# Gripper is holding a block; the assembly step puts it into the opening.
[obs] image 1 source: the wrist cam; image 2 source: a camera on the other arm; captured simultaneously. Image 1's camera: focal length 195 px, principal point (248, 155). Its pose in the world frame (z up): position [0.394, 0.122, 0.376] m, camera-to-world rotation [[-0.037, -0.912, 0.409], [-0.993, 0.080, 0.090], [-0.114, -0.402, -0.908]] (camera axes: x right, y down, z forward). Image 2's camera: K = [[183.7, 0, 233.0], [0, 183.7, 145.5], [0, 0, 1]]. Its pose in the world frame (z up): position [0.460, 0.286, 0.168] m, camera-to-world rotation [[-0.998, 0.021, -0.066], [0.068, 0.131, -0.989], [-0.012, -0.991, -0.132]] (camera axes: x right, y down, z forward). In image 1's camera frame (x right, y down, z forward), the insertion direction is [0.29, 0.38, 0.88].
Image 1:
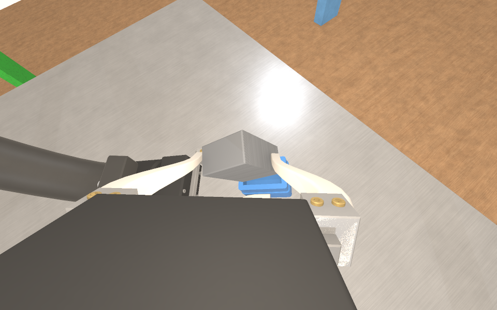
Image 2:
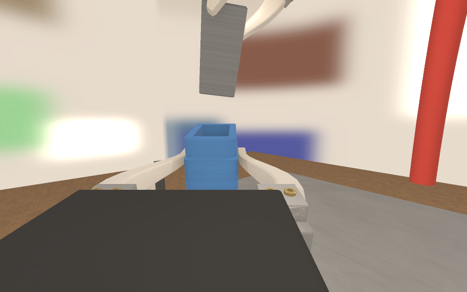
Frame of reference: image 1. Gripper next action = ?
Tilt the block's back end 20.1° right and 7.5° up in the image, pivoting on its leading end. Twist it 4.1° clockwise, as seen from its back end. Shift the block 6.3 mm left and 3.6 mm up in the image. Then push it straight in.
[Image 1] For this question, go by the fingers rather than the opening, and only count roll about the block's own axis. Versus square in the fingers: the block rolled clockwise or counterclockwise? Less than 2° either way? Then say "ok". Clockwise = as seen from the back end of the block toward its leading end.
Counterclockwise
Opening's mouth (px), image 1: (261, 173)
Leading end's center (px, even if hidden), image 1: (259, 165)
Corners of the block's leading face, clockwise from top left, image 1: (242, 158), (277, 147), (280, 172), (244, 180)
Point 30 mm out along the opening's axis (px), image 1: (255, 164)
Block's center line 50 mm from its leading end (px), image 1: (224, 155)
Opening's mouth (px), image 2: (213, 129)
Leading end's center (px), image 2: (217, 85)
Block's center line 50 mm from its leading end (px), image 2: (224, 10)
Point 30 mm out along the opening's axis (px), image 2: (212, 92)
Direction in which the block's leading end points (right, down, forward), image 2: [-0.14, 0.78, 0.61]
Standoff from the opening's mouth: 35.7 mm
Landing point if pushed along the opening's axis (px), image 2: (218, 128)
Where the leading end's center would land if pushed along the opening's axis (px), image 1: (267, 175)
